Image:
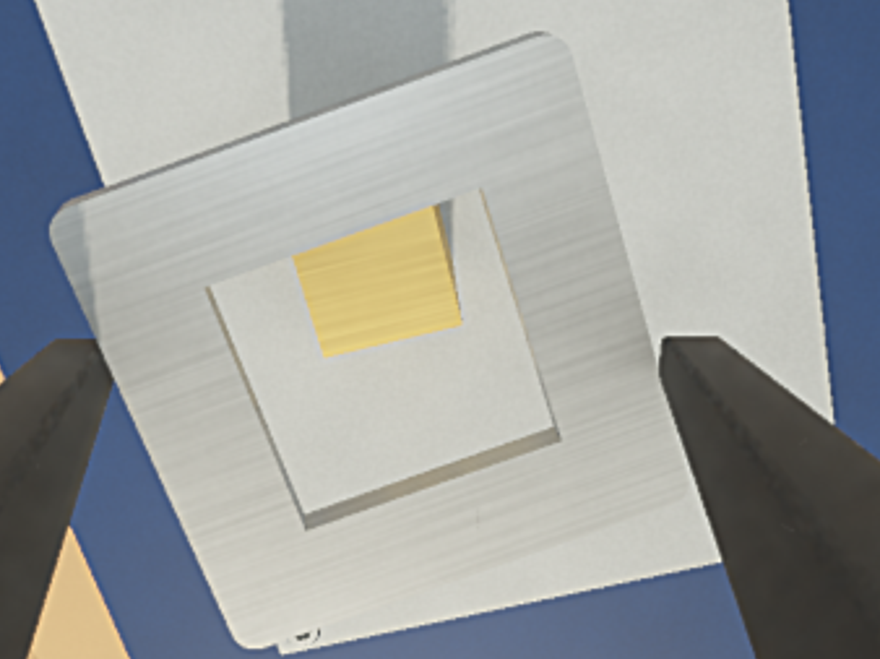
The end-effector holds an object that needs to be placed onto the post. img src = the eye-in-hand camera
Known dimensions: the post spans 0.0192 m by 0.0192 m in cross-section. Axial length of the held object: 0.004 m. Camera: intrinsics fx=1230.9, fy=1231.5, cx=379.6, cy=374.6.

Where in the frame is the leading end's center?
[386, 354]

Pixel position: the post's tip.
[374, 277]

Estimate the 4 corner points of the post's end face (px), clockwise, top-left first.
[282, 227], [428, 191], [462, 325], [323, 358]

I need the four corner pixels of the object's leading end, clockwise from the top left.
[46, 207], [555, 23], [682, 482], [242, 635]

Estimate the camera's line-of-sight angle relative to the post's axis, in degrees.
22°

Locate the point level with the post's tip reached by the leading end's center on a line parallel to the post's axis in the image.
[384, 272]

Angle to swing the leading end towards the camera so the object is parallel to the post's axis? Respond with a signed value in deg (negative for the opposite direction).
6

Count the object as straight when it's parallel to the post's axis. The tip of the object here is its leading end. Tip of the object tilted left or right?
Left

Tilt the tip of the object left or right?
Right

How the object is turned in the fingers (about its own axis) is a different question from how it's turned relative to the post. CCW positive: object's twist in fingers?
+19°

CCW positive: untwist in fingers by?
-19°

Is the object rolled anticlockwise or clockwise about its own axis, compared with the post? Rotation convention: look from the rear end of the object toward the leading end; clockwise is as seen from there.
anticlockwise

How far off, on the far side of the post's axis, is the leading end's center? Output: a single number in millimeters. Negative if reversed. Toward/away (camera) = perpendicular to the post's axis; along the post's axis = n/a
-1
